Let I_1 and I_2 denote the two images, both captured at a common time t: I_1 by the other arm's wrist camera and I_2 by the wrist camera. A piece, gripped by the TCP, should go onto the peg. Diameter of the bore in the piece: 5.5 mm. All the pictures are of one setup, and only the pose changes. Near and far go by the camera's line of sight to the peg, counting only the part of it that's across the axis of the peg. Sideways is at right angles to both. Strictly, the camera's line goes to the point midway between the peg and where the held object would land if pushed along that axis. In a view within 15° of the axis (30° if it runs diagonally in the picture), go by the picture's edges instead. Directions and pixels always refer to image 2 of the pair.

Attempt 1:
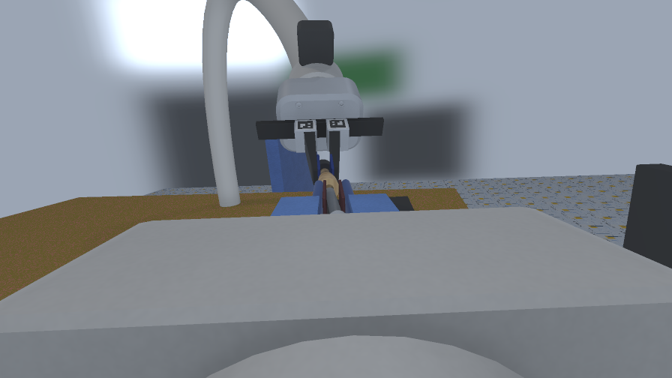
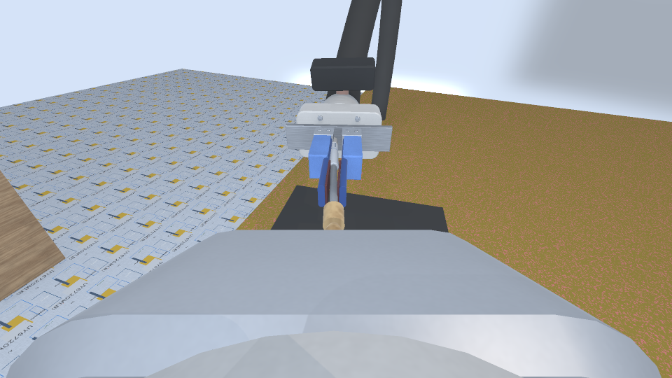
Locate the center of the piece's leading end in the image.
(333, 209)

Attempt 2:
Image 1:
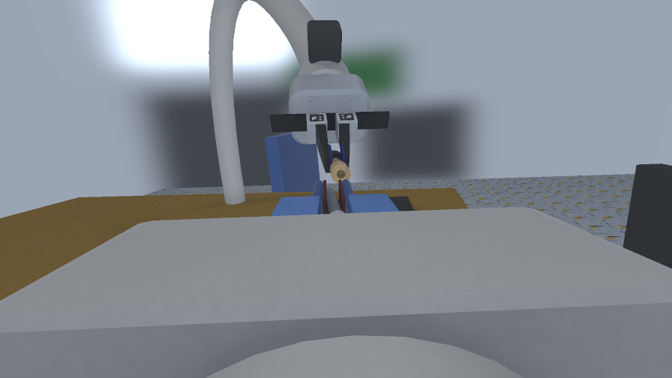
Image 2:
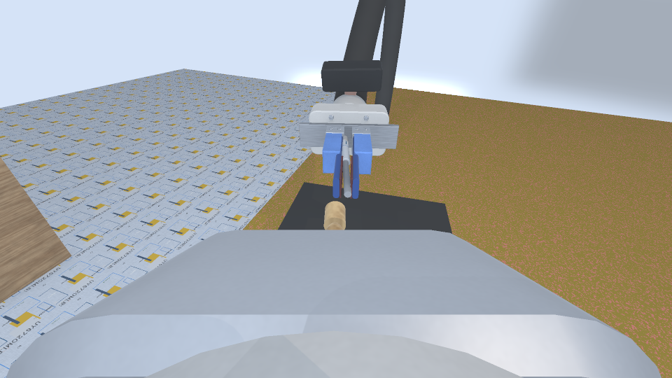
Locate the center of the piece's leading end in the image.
(335, 209)

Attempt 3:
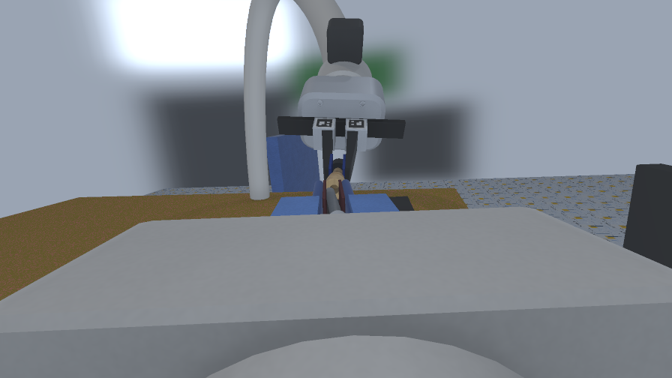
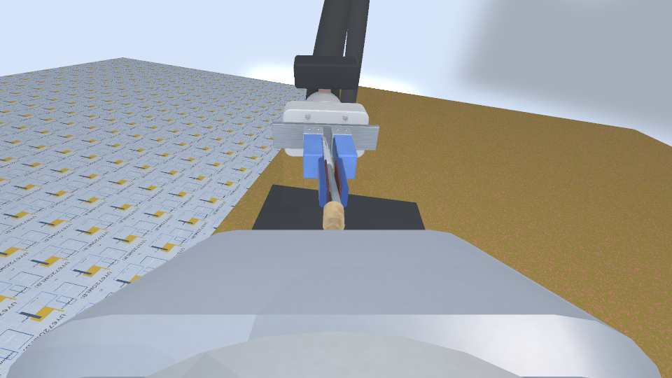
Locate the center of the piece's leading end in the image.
(333, 209)

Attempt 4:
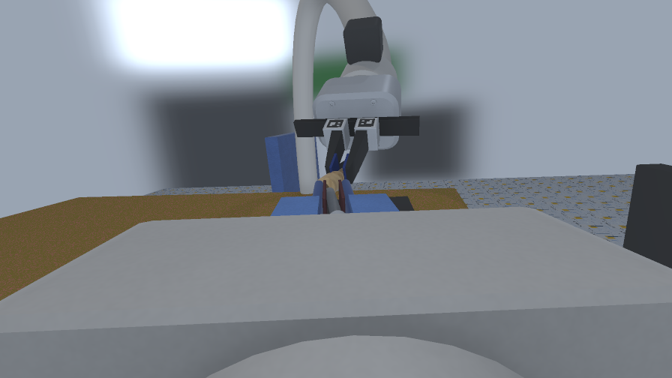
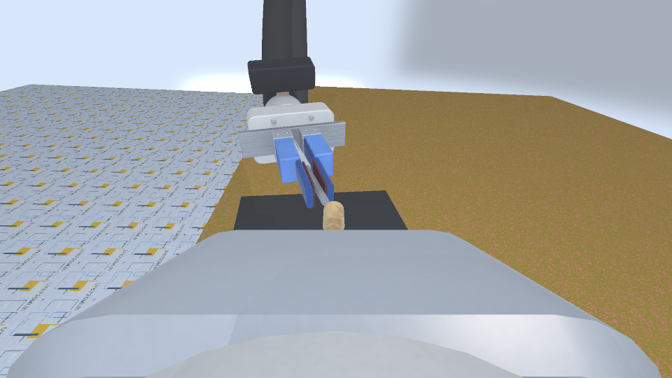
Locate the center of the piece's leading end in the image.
(333, 209)

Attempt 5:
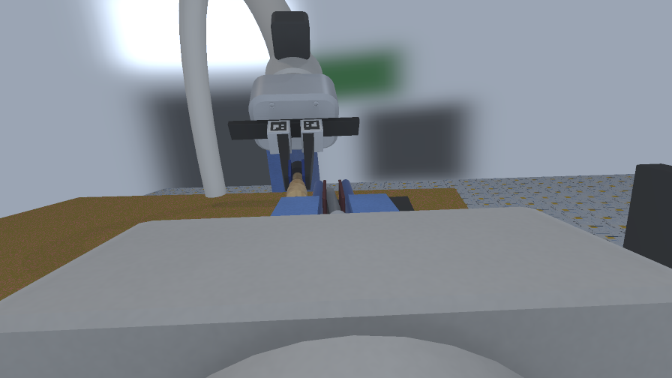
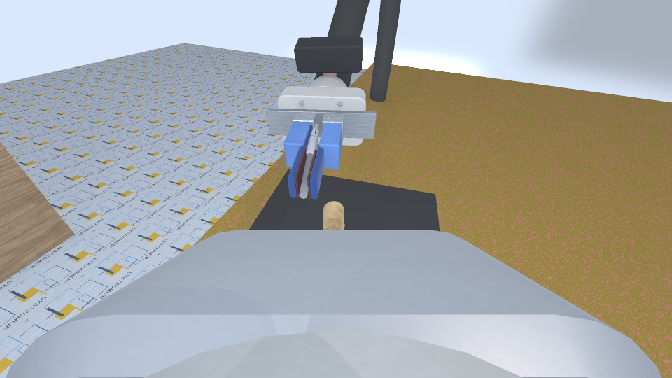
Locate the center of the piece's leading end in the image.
(333, 209)

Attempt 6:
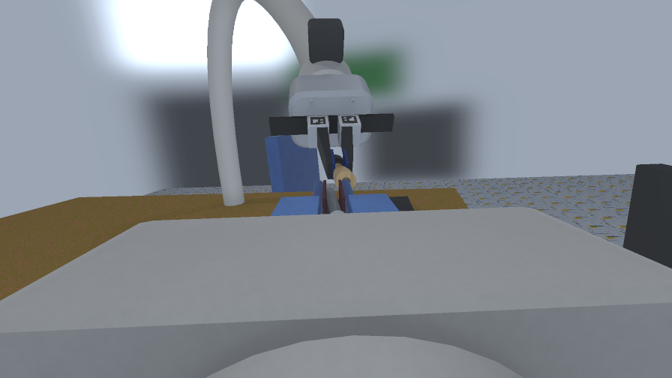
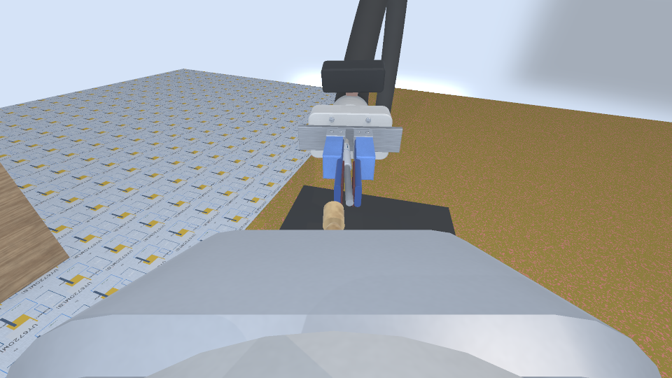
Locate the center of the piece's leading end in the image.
(333, 209)
